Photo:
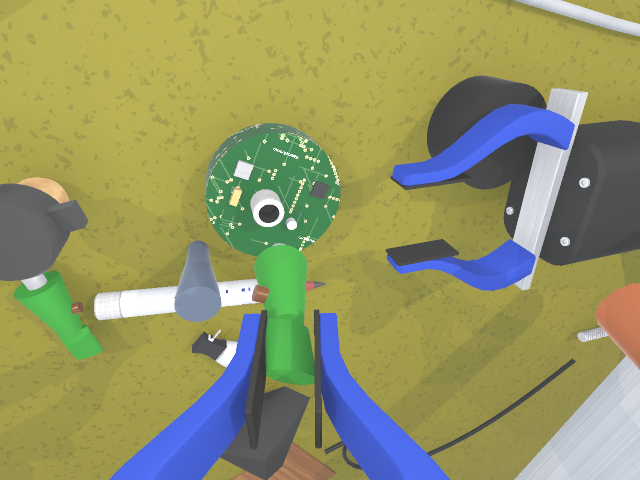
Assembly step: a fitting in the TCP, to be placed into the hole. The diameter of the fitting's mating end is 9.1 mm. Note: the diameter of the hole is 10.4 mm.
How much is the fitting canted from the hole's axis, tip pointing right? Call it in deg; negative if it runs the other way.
7
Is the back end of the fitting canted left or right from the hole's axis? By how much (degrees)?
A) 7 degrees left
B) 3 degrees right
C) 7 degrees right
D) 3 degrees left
A
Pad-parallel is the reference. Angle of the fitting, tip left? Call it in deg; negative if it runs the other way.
7
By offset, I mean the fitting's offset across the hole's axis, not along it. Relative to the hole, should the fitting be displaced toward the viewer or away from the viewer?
Toward the viewer
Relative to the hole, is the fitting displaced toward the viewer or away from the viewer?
Away from the viewer
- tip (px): (279, 251)
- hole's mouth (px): (269, 213)
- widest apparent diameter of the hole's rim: 21 px
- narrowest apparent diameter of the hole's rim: 18 px
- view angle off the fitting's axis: 33 degrees
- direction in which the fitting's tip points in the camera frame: [-0.15, -0.52, 0.84]
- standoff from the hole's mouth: 28 mm
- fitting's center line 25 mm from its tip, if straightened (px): (290, 285)
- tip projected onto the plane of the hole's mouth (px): (269, 222)
